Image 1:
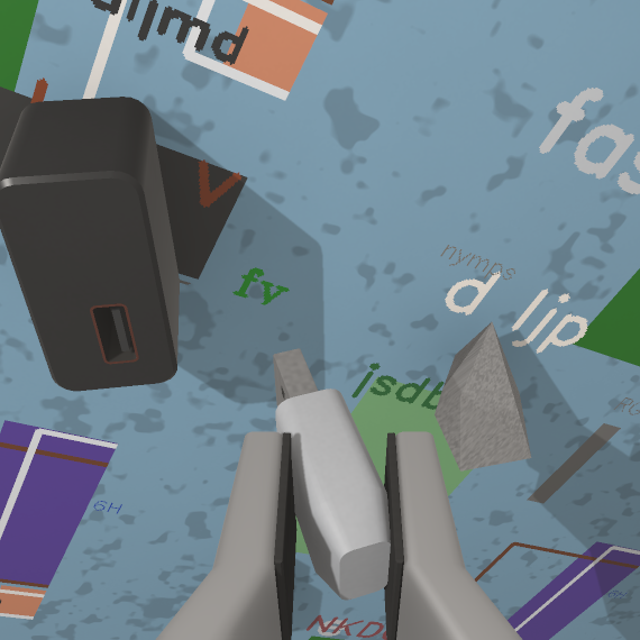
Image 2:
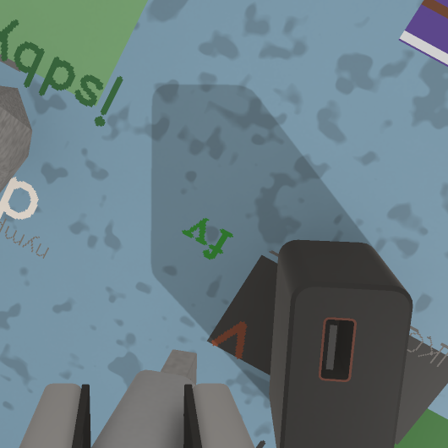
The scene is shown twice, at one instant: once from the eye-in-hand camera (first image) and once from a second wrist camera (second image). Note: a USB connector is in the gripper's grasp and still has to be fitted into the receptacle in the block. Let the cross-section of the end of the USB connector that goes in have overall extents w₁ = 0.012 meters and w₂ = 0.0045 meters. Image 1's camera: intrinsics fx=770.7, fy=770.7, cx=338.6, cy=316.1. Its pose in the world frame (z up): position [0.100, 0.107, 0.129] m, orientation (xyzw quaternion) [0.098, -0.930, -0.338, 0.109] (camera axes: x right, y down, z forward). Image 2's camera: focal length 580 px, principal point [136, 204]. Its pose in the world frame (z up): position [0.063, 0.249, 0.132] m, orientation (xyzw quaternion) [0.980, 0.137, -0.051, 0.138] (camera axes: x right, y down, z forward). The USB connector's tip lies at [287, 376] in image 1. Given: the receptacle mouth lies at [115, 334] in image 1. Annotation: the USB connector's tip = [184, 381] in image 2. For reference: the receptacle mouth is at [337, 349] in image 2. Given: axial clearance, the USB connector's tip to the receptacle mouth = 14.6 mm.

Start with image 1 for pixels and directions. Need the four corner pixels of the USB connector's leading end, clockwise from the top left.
[272, 353], [300, 347], [302, 398], [276, 405]
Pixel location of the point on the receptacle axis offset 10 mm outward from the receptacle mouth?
[110, 375]
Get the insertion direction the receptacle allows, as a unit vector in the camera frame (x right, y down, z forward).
[-0.14, -0.65, 0.75]
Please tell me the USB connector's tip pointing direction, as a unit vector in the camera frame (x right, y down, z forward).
[-0.32, -0.62, 0.71]
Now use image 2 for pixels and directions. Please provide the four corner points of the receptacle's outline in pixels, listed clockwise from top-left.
[326, 319], [354, 320], [348, 380], [320, 378]
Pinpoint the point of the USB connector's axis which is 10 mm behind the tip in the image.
[169, 413]
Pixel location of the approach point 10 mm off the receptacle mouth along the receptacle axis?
[348, 377]
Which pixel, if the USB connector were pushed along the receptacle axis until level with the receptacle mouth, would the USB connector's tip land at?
[188, 341]
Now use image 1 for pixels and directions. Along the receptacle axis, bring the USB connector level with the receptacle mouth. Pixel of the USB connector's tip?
[280, 318]
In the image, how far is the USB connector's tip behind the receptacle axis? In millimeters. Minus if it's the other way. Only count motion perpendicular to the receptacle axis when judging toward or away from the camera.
-3.6
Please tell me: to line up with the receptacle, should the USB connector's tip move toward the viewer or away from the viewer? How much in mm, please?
away, 3.6 mm
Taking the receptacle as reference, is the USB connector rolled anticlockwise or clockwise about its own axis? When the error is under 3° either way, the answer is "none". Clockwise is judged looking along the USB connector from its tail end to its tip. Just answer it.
none
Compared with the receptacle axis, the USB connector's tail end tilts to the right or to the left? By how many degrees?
right, 10°
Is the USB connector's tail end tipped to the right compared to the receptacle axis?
yes
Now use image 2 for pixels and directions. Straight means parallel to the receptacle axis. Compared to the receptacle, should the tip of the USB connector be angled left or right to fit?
Left.
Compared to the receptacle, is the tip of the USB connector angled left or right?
Right.
